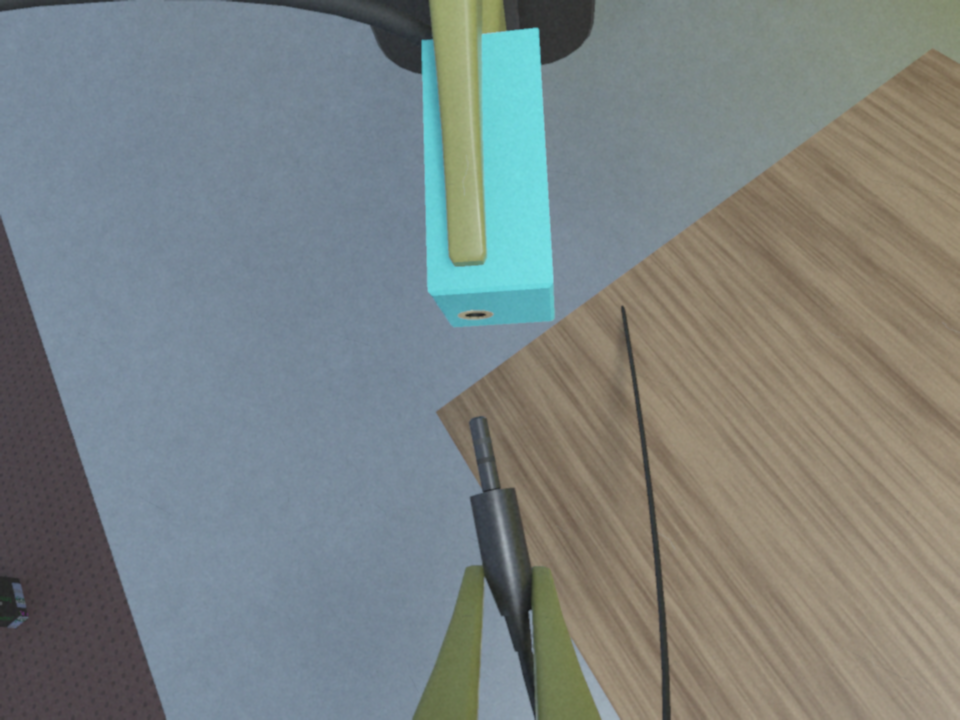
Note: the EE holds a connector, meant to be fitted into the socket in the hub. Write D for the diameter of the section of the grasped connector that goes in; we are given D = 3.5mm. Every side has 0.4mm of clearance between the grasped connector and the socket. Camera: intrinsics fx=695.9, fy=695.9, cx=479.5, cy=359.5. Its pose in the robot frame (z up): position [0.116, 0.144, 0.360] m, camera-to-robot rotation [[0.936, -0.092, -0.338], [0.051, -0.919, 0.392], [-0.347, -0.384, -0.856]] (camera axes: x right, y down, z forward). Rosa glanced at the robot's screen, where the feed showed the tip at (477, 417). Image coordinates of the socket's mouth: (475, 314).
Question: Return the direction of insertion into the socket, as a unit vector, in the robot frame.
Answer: [-0.01, 0.97, 0.23]

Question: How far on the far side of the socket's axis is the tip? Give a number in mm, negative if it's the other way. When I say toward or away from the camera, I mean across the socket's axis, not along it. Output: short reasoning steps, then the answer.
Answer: Tip at (477, 417), socket at (475, 314)
Gap along the axis ≈ 20.5 mm
Pushed straight in, it lands at (473, 311)
Its miss has a component of 3.6 px nearer to the camera
Scale that way ≈ 1.3 px/mm
Offset = 3.6 / 1.3 = 2.8 mm
Answer: -2.8

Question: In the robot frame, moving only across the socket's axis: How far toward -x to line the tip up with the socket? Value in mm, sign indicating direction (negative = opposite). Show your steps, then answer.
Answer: Move to the right ≈ 0.4 mm, along [0.94, 0.09, -0.34]
Move further from the camera ≈ 2.8 mm, along [-0.35, 0.21, -0.91]
x: 0.4 × 0.94 + 2.8 × -0.35 = -0.6 mm
Answer: 0.6

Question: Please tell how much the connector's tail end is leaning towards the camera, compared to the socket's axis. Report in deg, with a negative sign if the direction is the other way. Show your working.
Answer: If it were straight, the connector would be seen about 84° from end-on
It's seen about 79° from end-on
Its tail end leans 84 - 79 = 5° nearer to the camera, so its tip points further from the camera
Answer: 5

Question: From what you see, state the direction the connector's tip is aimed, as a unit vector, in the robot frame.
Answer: [-0.18, 0.96, 0.21]

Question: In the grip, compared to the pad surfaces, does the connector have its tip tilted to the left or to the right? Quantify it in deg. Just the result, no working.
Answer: 12 degrees left

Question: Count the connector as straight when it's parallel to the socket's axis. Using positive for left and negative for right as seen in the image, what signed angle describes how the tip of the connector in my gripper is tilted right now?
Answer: 9°

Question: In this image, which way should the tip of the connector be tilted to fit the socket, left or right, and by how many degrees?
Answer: Right, 9 degrees

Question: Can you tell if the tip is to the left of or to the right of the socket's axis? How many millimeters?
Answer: 0.4 mm left

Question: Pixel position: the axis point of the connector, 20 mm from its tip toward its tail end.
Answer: (498, 525)
